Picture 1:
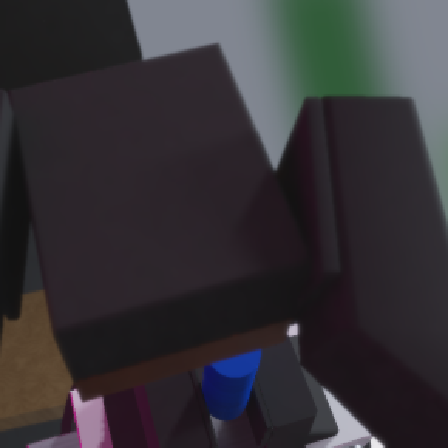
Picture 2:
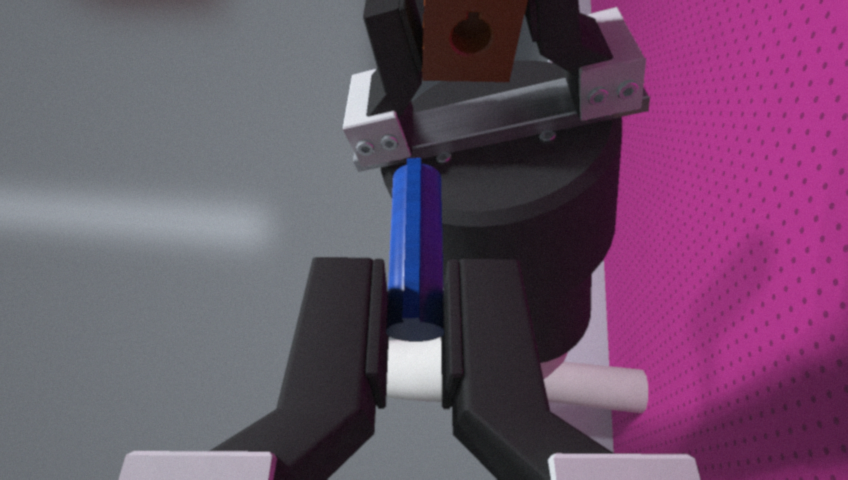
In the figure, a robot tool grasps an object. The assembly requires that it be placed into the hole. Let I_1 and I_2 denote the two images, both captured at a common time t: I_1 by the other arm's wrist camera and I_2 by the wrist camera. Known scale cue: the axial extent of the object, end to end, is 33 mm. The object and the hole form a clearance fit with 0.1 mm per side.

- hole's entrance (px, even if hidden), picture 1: (153, 263)
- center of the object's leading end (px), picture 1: (233, 349)
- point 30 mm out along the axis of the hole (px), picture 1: (159, 338)
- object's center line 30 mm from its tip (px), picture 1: (225, 392)
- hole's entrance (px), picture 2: (471, 37)
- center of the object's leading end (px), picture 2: (417, 179)
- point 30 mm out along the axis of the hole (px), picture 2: (477, 123)
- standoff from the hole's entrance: 46 mm
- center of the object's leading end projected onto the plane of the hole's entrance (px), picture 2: (419, 39)
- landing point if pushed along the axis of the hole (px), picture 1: (254, 241)
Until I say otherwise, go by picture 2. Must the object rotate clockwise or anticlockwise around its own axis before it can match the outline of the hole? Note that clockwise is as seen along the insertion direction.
clockwise
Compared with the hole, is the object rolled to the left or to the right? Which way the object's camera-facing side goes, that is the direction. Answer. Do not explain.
left
